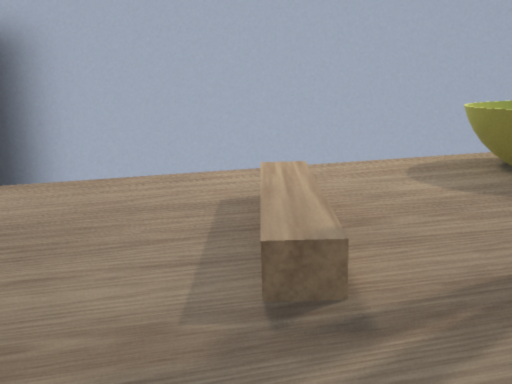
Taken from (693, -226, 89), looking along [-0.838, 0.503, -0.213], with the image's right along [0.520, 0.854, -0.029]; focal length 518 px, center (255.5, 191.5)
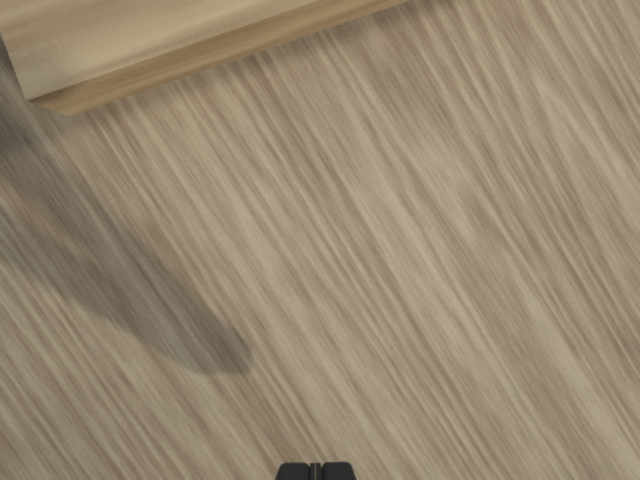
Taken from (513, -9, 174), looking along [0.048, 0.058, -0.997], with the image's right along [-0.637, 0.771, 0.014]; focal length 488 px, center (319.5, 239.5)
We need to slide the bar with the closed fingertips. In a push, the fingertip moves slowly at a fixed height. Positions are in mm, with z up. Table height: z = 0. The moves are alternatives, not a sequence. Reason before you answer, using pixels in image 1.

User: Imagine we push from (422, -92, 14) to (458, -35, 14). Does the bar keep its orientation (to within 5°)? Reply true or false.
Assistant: Center of mass: (290, 209)
Path: (214, 208) to (327, 205)
Looking along the push, its line passes 5 mm left of the center of mass.
Pushing on the left turns it clockwise.
Answer: false

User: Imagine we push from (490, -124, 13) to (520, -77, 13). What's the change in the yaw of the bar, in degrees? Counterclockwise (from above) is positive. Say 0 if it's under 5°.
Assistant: Center of mass: (290, 209)
Path: (219, 248) to (341, 245)
Looking along the push, its line passes 70 mm right of the center of mass.
Pushing on the right turns it counterclockwise.
Answer: 21
